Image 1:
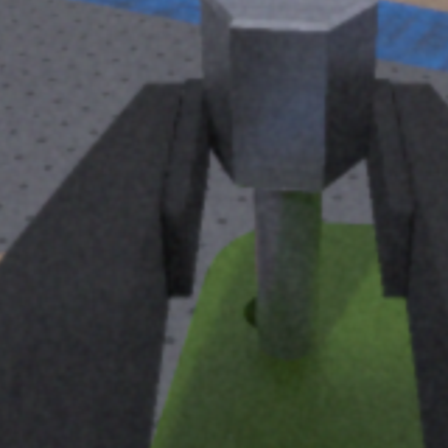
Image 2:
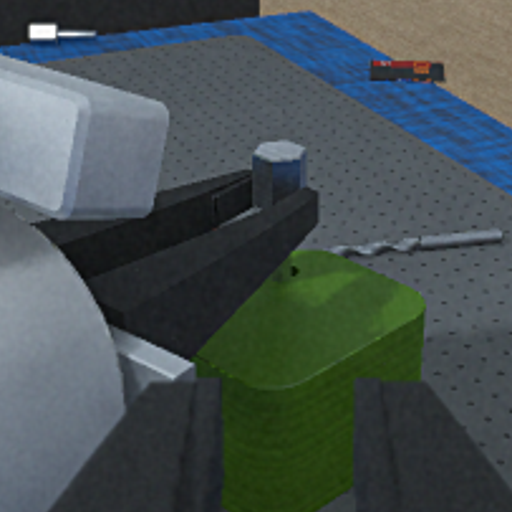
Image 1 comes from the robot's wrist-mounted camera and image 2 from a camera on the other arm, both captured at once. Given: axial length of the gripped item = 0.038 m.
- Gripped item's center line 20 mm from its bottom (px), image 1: (288, 175)
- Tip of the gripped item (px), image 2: (279, 276)
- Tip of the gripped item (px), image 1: (288, 338)
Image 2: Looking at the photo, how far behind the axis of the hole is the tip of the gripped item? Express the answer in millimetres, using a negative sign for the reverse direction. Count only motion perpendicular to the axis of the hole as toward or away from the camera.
-5
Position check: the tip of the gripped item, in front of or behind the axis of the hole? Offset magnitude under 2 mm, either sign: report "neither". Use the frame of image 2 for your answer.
In front
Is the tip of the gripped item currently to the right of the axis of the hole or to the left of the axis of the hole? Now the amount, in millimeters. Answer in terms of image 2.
2 mm left
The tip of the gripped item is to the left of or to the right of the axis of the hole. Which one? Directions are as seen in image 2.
Left
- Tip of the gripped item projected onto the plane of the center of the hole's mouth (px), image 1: (288, 346)
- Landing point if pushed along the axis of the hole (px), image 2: (279, 280)
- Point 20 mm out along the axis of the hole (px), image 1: (272, 154)
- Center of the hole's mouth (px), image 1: (274, 311)
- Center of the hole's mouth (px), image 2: (287, 271)
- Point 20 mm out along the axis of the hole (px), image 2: (287, 206)
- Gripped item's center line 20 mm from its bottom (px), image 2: (279, 211)
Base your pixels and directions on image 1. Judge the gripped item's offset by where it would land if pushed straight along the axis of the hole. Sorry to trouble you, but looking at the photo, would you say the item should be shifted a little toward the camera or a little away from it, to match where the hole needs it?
away
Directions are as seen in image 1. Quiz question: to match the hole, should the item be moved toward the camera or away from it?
Away from it
